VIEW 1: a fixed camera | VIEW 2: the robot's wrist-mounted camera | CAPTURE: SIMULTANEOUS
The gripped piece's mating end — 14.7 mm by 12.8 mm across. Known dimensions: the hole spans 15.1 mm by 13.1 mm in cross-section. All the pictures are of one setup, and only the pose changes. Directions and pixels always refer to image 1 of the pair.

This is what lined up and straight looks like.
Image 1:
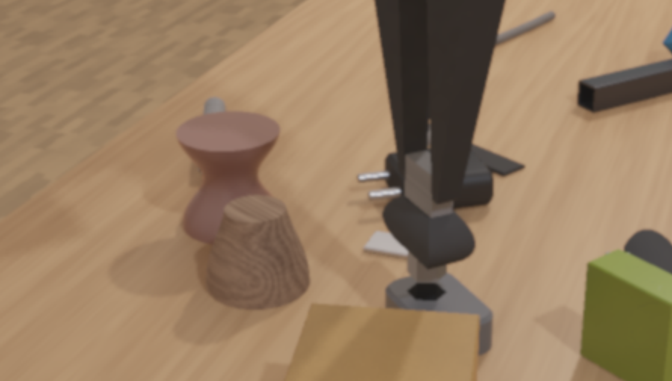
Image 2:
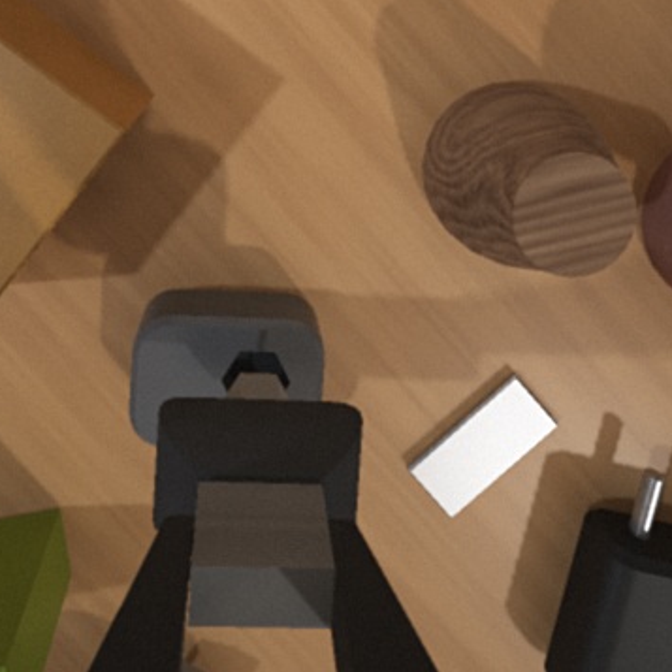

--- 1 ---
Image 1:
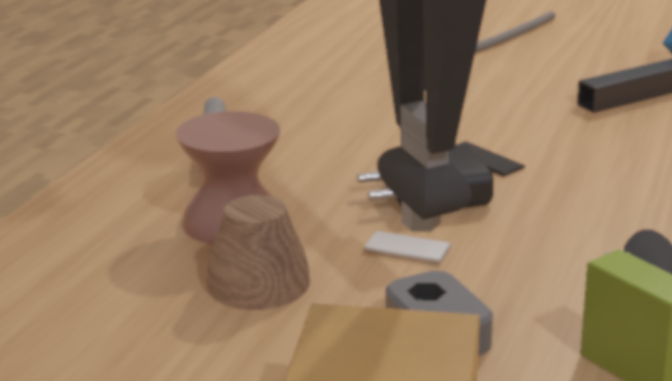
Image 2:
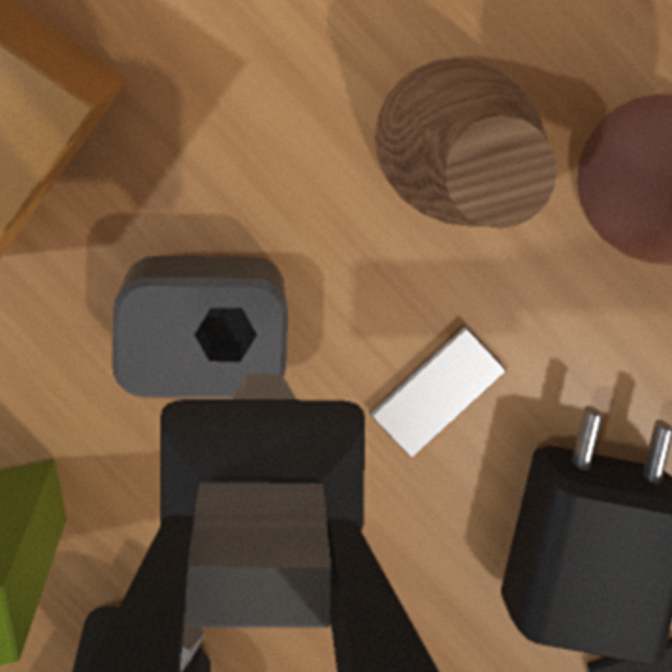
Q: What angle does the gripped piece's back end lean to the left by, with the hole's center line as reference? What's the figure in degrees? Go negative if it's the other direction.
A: -1.2

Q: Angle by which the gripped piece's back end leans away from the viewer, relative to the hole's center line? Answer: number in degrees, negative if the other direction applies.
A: -2.3

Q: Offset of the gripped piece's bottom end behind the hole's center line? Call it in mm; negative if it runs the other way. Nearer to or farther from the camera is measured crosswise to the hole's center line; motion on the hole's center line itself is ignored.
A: 8

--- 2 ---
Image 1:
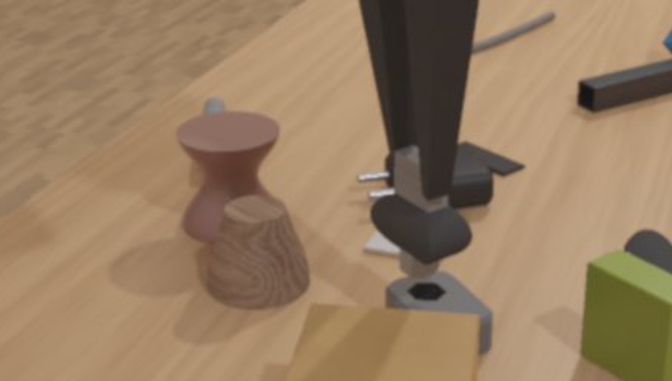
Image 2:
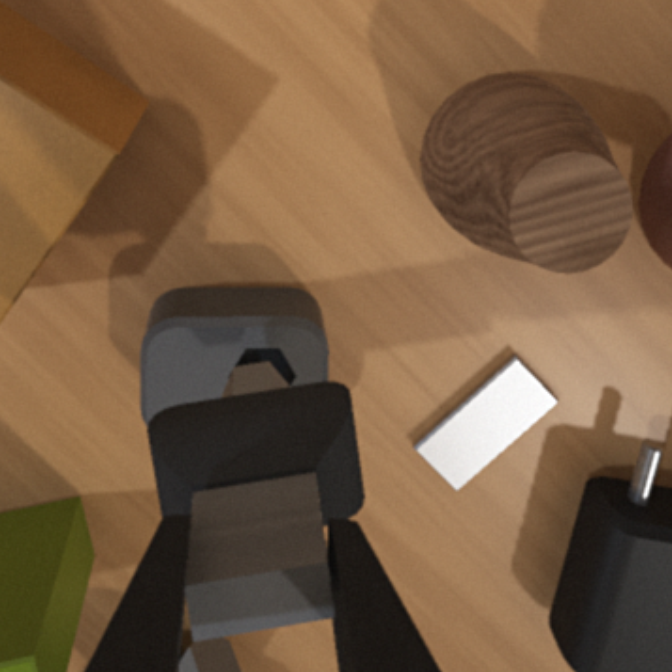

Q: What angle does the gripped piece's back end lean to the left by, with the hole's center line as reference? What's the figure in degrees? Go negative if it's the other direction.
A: 0.0

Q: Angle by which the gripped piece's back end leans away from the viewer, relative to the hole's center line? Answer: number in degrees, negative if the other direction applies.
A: 0.0

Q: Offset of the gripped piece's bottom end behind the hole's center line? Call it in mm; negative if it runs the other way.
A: -3

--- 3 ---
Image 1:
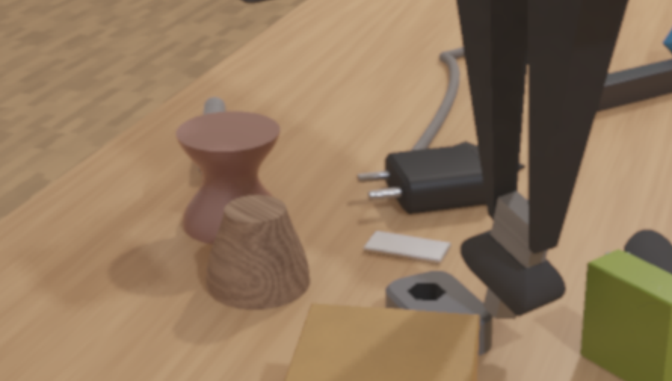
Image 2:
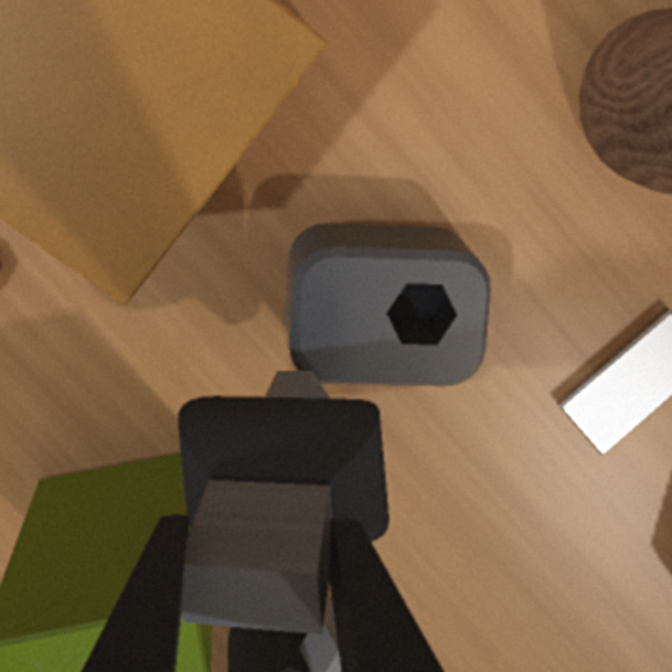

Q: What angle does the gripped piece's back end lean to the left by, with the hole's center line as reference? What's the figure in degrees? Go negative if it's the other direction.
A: -8.0

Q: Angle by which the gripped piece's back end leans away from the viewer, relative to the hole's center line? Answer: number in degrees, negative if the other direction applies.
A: -11.9

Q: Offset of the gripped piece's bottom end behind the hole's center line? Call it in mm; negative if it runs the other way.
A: -12
